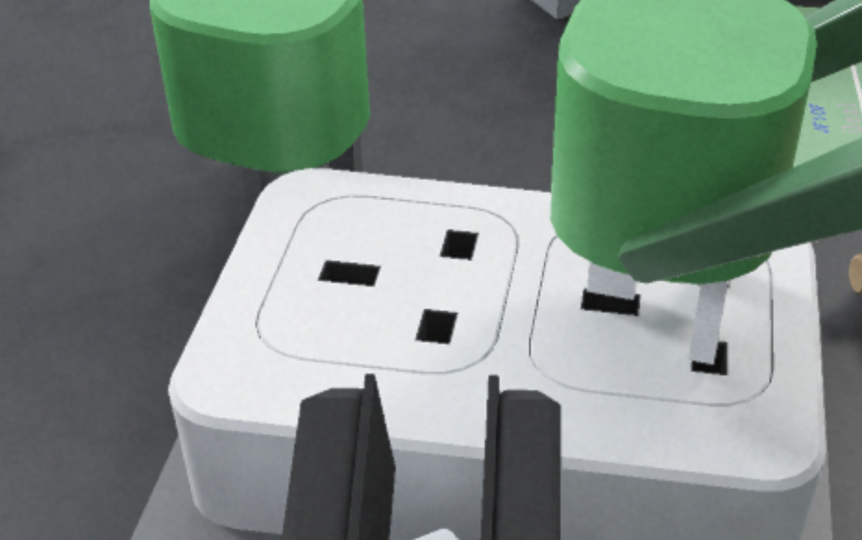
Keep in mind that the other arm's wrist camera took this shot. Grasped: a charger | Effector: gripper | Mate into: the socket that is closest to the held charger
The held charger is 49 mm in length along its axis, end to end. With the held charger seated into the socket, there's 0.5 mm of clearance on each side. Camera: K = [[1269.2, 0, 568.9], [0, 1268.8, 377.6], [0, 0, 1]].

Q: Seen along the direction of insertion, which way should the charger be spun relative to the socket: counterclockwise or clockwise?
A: It should be spun counterclockwise.

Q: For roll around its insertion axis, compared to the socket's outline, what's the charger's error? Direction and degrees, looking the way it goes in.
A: Clockwise 6°
